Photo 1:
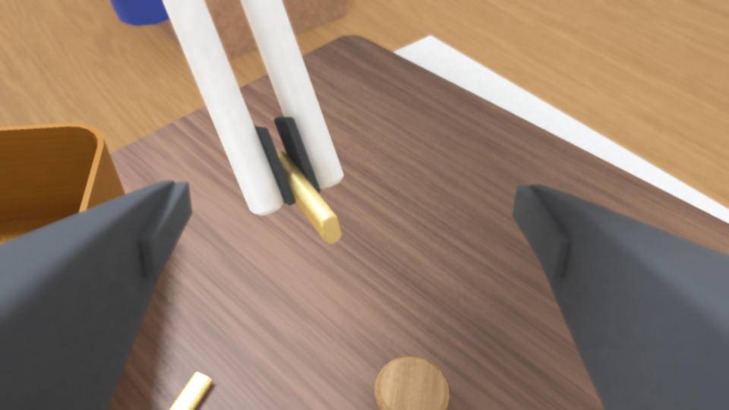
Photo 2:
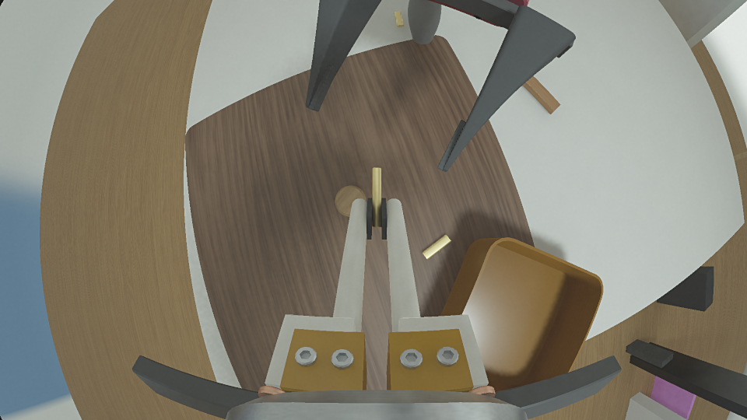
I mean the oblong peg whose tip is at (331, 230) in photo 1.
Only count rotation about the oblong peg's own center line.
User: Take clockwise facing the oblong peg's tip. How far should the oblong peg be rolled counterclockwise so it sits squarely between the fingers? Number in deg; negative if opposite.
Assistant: -3.8

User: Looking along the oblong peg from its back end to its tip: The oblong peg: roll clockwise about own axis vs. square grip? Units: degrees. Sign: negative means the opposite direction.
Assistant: 3.8
